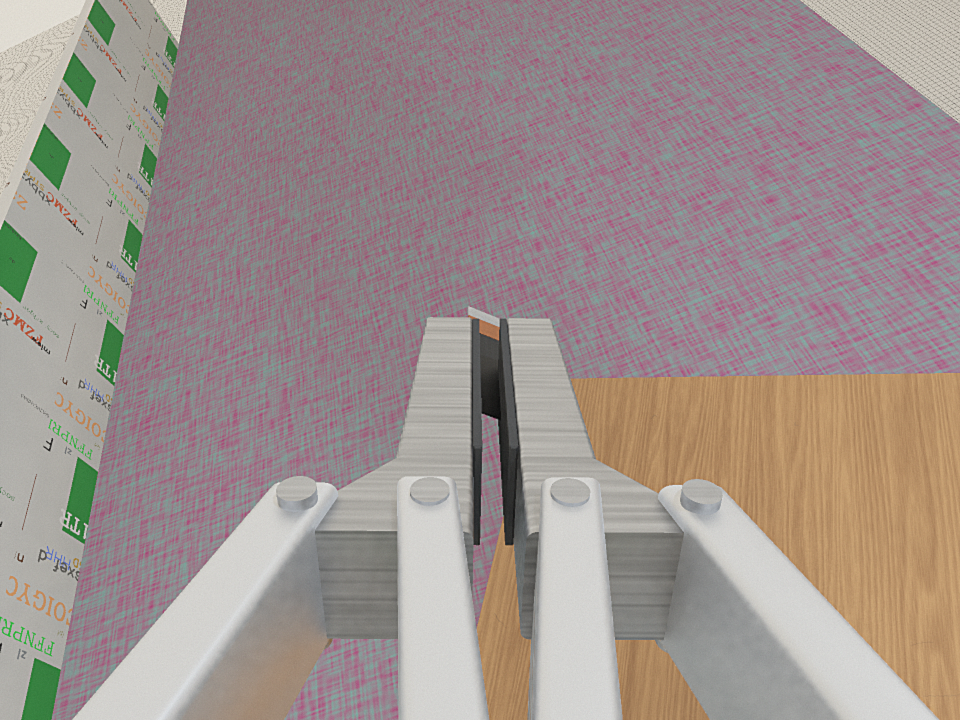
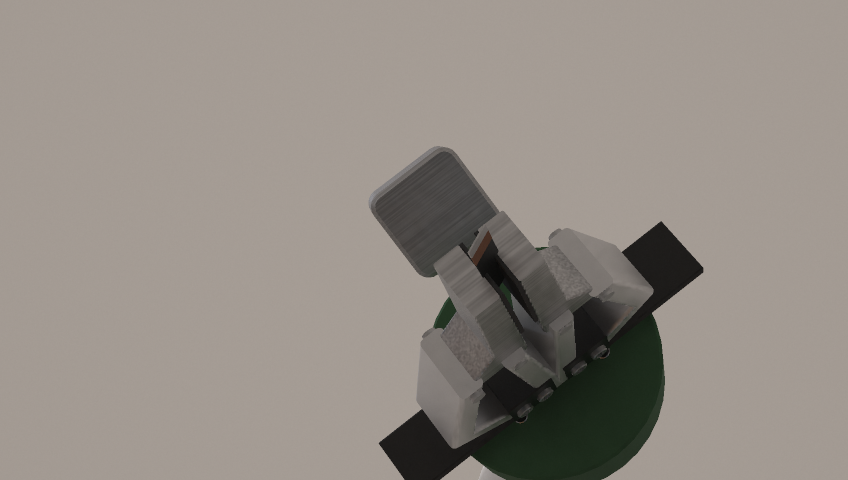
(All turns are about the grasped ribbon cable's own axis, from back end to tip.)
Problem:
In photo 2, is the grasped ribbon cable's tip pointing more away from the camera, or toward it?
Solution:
toward
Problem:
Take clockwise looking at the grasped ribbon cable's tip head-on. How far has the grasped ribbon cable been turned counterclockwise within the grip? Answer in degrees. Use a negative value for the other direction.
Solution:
23
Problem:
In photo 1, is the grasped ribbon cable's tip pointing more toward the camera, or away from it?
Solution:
away
